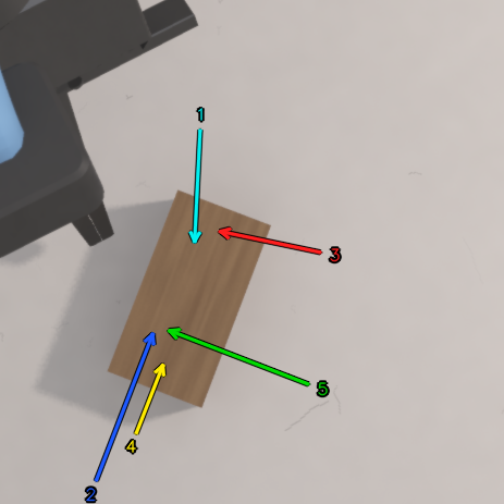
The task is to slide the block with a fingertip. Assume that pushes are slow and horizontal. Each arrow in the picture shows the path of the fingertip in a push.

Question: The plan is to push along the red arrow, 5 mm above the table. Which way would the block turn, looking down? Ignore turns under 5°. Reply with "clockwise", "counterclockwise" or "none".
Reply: counterclockwise

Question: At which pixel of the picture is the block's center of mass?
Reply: (189, 299)

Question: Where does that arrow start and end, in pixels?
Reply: From (320, 252) to (220, 231)
